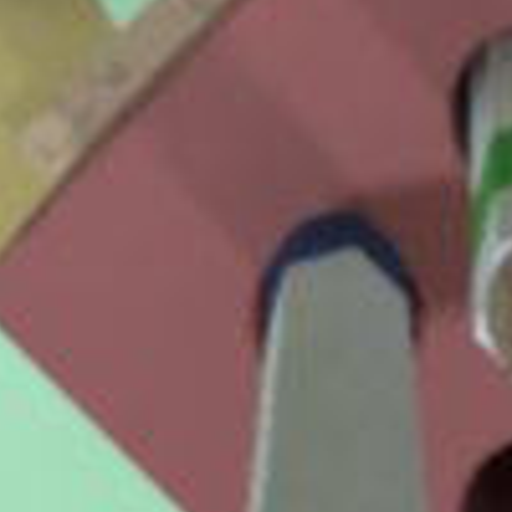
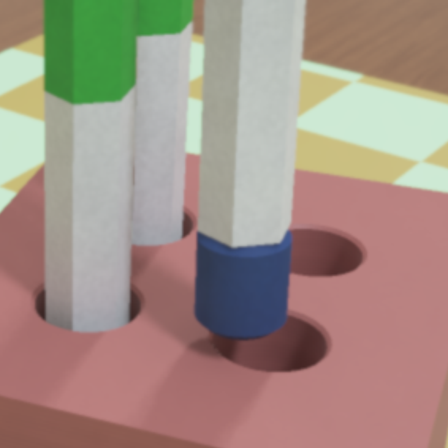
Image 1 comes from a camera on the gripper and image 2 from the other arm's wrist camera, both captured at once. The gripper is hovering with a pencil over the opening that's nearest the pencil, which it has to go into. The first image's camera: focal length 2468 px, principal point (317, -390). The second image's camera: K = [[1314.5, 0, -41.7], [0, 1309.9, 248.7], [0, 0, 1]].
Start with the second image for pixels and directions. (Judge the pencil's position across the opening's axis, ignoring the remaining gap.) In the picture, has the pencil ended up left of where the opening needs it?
Yes
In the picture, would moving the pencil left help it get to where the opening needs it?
No
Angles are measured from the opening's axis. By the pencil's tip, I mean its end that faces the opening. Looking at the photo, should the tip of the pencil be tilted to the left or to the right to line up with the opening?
To the left.
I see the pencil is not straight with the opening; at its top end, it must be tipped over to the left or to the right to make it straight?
It must be tipped to the right.
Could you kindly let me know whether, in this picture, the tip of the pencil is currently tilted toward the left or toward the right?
The tip is tilted toward the right.
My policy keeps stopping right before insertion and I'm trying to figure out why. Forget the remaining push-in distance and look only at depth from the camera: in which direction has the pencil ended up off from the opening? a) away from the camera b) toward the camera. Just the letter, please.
b
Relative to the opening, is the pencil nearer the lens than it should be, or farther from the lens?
Nearer
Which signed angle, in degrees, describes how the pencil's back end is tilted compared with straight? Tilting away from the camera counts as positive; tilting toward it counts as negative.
+2°
